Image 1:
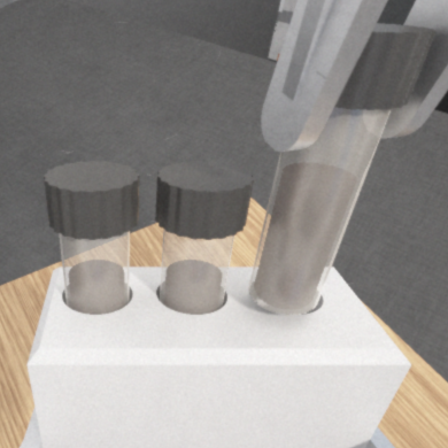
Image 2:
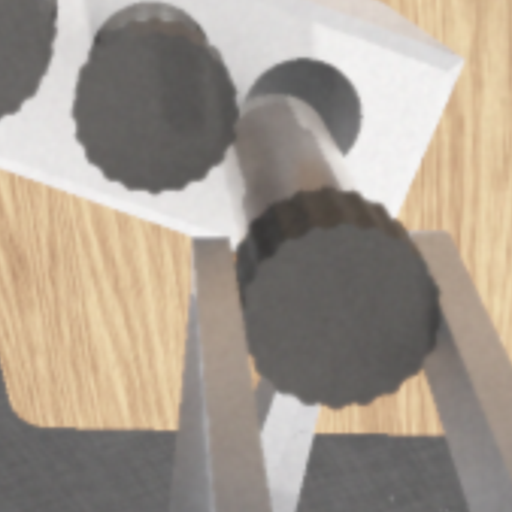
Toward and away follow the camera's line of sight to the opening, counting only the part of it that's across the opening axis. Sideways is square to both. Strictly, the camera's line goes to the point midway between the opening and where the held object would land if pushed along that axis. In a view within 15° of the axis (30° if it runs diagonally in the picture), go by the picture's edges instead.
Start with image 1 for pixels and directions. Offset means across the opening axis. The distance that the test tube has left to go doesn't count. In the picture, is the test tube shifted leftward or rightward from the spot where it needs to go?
It's shifted leftward.

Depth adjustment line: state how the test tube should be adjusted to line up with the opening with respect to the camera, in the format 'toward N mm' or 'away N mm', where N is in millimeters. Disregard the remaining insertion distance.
away 5 mm

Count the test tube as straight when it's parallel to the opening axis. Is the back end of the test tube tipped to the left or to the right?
right

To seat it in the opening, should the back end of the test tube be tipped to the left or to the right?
left

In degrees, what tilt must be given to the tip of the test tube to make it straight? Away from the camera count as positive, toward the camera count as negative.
-1.7°

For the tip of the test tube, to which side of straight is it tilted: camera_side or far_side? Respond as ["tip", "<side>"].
["tip", "far_side"]

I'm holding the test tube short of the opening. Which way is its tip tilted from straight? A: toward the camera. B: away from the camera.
B
